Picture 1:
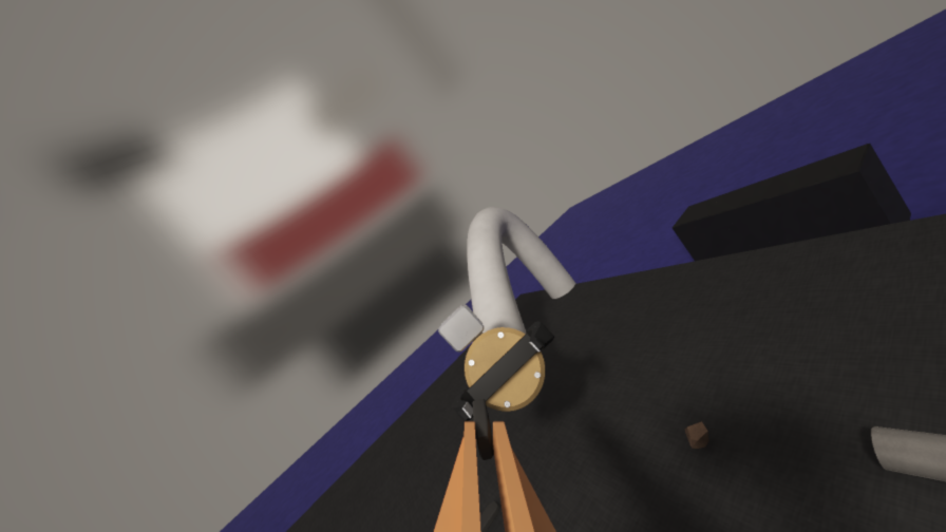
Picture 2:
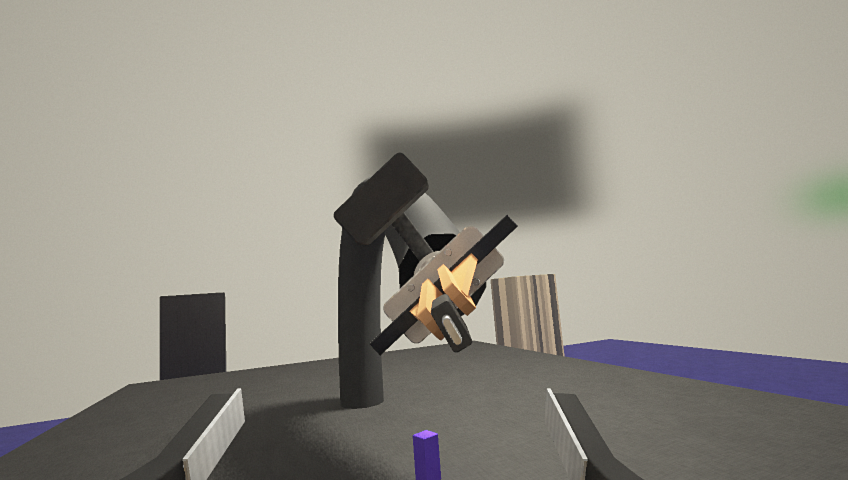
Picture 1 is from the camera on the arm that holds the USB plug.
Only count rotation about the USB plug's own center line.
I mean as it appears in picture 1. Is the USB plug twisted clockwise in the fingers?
no
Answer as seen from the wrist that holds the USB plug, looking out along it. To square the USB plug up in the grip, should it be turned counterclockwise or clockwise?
clockwise
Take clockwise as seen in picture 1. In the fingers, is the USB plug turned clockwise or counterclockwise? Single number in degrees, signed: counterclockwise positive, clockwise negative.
12
